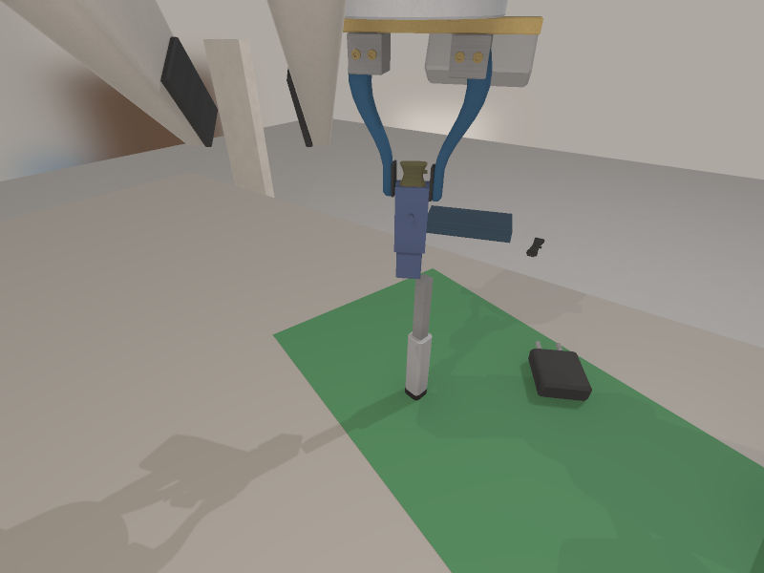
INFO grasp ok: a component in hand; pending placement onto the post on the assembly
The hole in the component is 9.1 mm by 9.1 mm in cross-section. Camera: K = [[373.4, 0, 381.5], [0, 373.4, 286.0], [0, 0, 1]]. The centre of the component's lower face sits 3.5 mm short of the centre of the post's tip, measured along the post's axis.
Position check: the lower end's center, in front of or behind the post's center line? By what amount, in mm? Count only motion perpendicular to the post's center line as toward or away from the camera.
1.6 mm behind
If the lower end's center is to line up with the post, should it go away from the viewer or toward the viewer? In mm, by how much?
1.6 mm toward
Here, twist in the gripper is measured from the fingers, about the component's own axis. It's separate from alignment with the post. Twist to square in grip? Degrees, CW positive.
+10.1°
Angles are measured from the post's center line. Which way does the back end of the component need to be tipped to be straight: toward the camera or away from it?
The back end needs to be tipped away from the camera.
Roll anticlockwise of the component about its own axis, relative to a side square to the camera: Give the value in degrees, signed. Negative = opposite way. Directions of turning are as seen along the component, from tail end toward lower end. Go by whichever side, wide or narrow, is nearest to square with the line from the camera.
-1.5
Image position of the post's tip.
(424, 278)
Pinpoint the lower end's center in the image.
(408, 271)
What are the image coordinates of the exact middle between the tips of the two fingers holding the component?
(412, 197)
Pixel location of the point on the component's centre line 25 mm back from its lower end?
(410, 240)
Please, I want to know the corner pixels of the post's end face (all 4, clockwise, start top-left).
(415, 278), (423, 273), (433, 278), (425, 283)
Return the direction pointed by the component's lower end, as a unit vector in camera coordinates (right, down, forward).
[0.01, 0.79, 0.61]
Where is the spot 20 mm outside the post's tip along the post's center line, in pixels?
(426, 252)
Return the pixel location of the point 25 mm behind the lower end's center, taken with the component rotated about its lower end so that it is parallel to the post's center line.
(410, 238)
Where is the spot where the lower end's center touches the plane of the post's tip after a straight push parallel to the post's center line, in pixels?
(408, 275)
